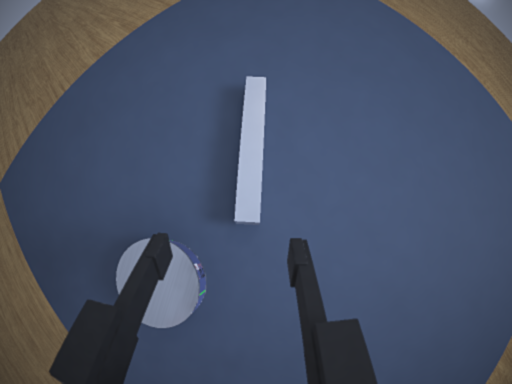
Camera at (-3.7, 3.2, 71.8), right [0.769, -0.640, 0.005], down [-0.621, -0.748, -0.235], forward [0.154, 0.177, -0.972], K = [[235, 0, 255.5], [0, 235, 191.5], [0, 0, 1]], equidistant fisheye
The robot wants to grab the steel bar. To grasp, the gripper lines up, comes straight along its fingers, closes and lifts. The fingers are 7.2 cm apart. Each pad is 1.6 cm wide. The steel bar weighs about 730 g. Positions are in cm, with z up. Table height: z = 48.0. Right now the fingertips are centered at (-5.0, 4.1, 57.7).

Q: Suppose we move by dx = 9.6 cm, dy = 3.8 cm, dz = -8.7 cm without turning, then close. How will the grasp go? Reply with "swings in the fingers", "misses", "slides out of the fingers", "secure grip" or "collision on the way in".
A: collision on the way in

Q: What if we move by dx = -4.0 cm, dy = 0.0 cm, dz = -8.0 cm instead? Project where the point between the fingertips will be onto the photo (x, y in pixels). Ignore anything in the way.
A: (205, 274)

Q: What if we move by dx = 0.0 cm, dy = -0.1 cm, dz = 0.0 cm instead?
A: (228, 250)

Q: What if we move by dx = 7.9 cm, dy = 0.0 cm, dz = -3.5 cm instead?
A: (310, 183)

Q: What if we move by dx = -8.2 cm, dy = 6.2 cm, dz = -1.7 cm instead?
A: (100, 246)
